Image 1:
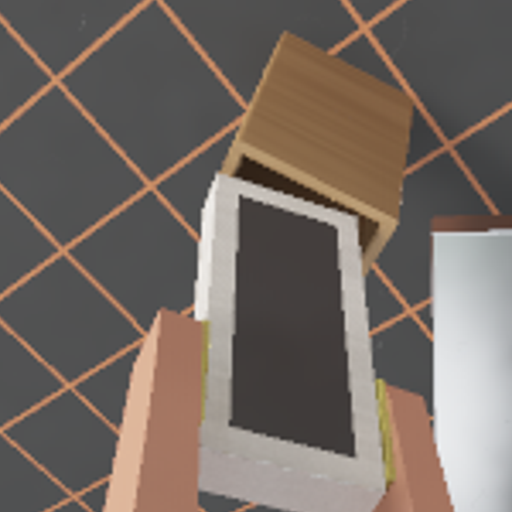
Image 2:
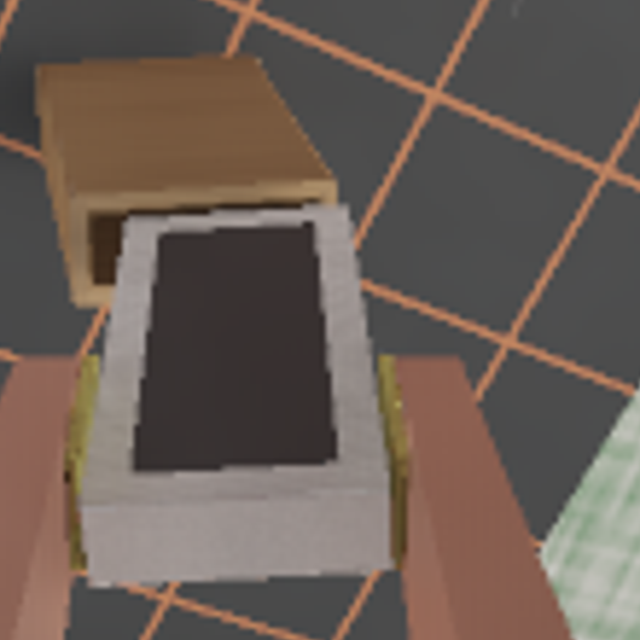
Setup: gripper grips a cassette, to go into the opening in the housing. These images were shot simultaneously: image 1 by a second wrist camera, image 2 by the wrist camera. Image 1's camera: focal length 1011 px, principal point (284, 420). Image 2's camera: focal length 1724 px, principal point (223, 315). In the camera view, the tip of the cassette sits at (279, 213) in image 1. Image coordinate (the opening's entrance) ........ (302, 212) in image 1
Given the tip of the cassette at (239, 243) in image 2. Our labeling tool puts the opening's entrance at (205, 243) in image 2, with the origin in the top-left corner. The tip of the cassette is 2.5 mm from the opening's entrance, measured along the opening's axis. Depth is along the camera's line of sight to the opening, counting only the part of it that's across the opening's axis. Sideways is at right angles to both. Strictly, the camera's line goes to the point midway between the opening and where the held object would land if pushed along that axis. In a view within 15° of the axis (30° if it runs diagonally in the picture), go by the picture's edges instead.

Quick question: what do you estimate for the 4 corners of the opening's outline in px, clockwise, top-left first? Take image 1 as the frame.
(243, 156), (381, 225), (357, 264), (223, 198)
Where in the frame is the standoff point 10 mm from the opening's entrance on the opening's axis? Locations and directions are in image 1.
(294, 239)
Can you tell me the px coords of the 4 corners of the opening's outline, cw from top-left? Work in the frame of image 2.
(90, 215), (318, 200), (316, 271), (93, 287)
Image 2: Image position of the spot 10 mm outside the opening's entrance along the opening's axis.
(219, 275)
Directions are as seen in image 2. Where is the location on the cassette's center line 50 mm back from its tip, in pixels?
(237, 442)
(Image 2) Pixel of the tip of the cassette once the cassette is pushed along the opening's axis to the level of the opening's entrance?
(235, 235)
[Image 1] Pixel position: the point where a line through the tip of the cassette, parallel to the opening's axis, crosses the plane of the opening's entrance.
(282, 206)
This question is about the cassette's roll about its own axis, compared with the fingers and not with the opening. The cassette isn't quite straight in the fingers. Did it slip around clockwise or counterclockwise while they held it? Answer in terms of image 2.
It slipped around counterclockwise, 4 degrees.
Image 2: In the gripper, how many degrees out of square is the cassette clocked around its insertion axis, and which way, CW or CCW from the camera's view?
4° CCW
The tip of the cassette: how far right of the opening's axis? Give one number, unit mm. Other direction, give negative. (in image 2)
3.8
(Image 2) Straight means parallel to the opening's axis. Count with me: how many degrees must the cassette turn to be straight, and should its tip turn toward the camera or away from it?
4 degrees, toward the camera.
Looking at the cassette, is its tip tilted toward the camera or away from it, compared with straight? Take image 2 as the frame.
away
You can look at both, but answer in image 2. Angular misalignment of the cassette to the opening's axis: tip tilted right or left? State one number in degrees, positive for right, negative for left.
9
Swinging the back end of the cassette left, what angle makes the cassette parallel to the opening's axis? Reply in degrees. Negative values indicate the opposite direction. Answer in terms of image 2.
-9
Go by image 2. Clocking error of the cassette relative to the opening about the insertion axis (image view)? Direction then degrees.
CCW 4 deg
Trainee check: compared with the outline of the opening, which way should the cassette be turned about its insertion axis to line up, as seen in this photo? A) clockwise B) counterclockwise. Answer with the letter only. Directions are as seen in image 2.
A
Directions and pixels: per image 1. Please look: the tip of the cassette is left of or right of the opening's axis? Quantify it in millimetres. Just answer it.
left, 3.8 mm
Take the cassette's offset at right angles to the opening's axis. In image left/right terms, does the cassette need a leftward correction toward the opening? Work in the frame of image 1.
No
